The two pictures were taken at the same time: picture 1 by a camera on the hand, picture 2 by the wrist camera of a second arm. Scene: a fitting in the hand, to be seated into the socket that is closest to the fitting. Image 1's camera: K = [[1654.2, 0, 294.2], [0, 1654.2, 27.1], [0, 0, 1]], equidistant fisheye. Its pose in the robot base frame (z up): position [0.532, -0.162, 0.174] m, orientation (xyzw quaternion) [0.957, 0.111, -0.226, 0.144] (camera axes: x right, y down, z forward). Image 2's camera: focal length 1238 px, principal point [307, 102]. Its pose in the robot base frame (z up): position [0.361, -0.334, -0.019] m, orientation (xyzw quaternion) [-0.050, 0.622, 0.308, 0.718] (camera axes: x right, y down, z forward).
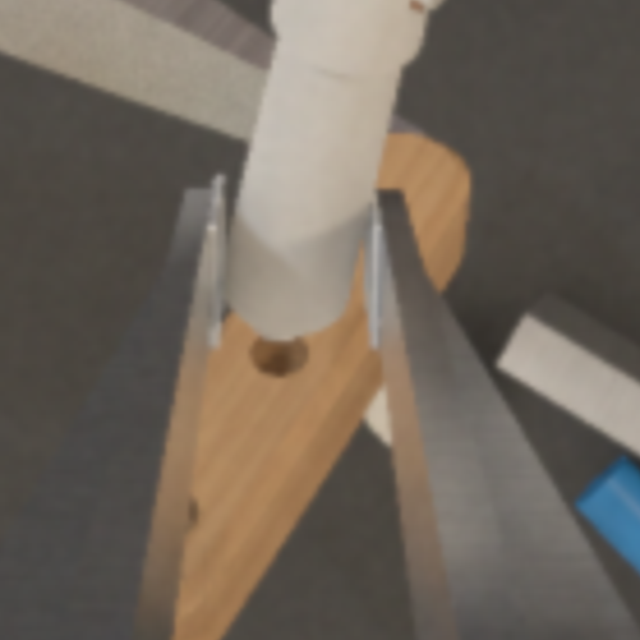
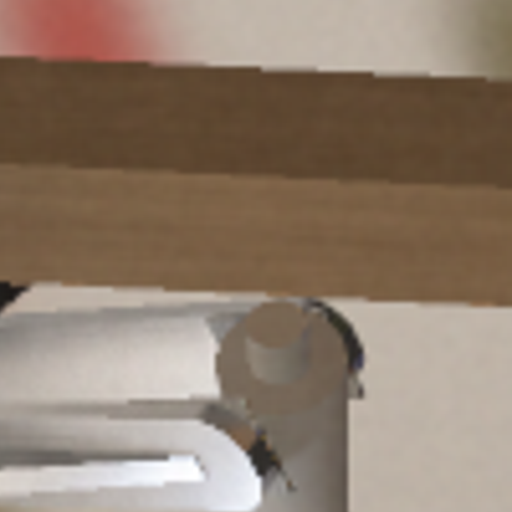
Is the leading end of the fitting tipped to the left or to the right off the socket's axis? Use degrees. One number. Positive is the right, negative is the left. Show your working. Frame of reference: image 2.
Leading end at [276, 323]
30 mm back along its center line: [294, 476]
If it were straight, that would be at [273, 503]
The difference has a component of 20.9 px to the right
At about 8.14 px/mm, that's 20.9 / 8.14 = 2.6 mm
Its rear end leans asin(2.6 / 30) = 5° that way, so its leading end points to the left
=> -5

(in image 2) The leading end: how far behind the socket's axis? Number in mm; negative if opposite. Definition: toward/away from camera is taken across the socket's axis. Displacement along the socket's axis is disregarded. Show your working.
Image 2: leading end at [276, 323], socket at [312, 249]
Image 1: leading end at [276, 318], socket at [279, 353]
Let g be the gap along the axis, d the offset away from image 2's camera, and s the offset to the right in image 2
s ≈ -3.6 mm
In image 2 it looks 8.0 mm out along the axis: 0.76 g - 0.65 d - 0.01 s = 8.0
In image 1 it looks -0.3 mm across the axis (right is positive): 0.85 d + 0.52 s = -0.3
Solving: g = 12.1 mm, d = 1.8 mm
=> 1.8

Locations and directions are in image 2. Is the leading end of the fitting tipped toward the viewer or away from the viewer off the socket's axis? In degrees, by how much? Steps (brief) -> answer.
Leading end at [276, 323]
30 mm back along its center line: [294, 476]
If it were straight, that would be at [273, 503]
The difference has a component of 26.0 px away from the viewer
At about 6.66 px/mm, that's 26.0 / 6.66 = 3.9 mm
Its rear end leans asin(3.9 / 30) = 7° that way, so its leading end points toward the viewer
=> Toward, 7°

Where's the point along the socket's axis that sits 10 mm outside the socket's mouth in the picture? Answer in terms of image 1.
[278, 302]

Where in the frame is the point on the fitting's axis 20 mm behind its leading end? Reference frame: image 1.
[304, 202]

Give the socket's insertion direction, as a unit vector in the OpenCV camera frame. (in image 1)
[0.00, 0.74, 0.67]

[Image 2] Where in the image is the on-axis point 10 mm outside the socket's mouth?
[310, 322]

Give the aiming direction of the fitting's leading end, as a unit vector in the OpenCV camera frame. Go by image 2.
[-0.06, -0.75, -0.66]

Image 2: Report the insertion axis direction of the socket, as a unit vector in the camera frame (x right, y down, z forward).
[0.03, -0.83, -0.56]

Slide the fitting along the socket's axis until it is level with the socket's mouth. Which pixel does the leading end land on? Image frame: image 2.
[277, 236]

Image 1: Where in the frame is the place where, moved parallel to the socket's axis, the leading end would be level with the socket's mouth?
[277, 379]
